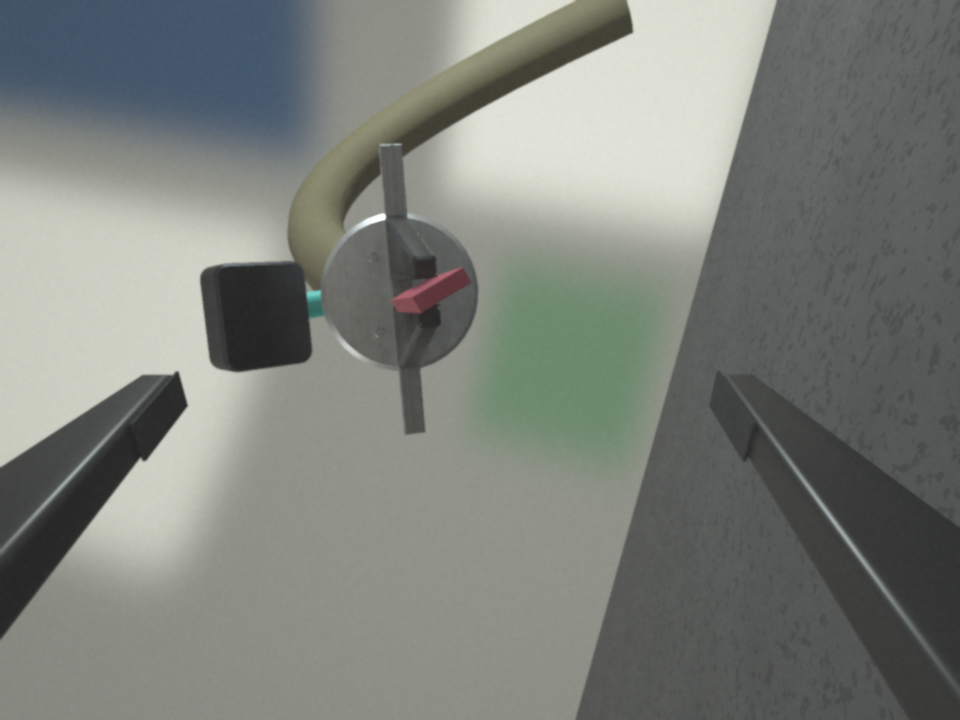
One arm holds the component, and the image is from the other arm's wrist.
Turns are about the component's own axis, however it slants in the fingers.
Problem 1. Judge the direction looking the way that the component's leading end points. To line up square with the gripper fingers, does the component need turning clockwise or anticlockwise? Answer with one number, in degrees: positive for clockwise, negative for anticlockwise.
-26
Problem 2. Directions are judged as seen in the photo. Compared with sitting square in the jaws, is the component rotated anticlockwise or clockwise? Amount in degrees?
Anticlockwise, 26°
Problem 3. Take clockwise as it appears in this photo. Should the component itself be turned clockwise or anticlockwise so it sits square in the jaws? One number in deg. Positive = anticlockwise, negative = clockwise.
-26
